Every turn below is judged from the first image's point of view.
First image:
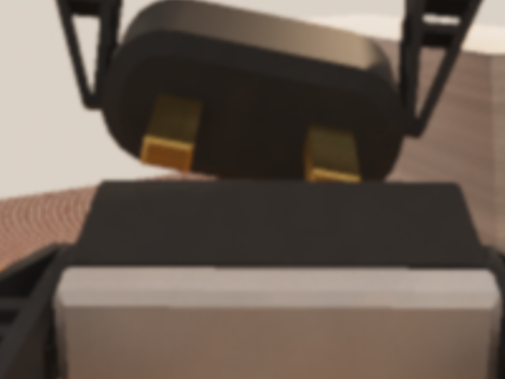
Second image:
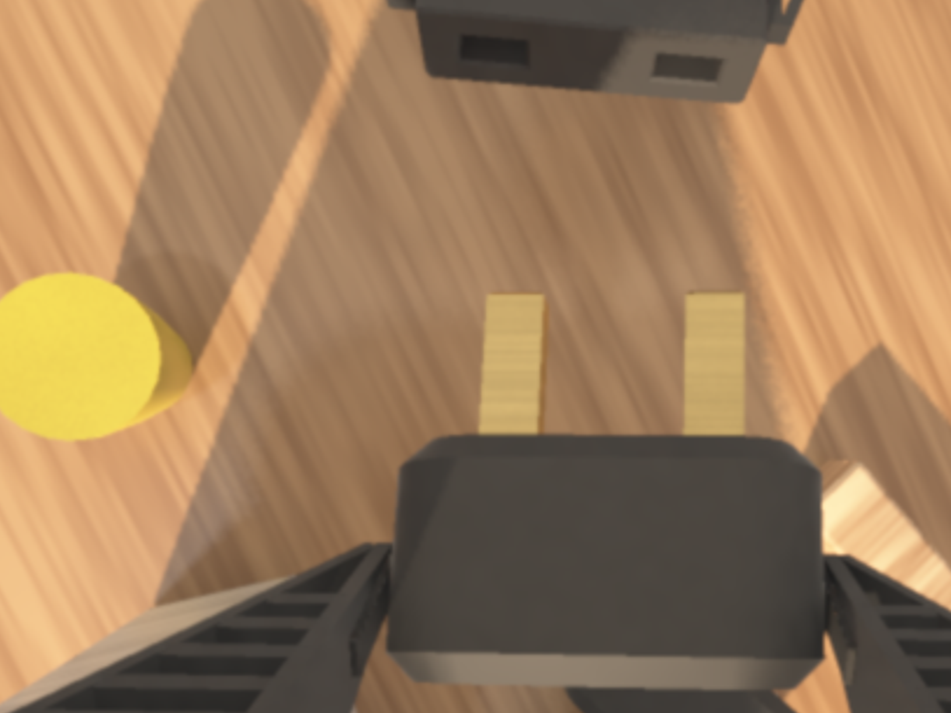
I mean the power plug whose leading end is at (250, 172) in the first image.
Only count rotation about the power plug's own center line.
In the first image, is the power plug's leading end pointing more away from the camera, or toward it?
toward
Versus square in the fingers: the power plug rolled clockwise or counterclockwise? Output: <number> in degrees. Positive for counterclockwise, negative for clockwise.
-7
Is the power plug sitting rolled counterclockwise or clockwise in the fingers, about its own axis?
clockwise
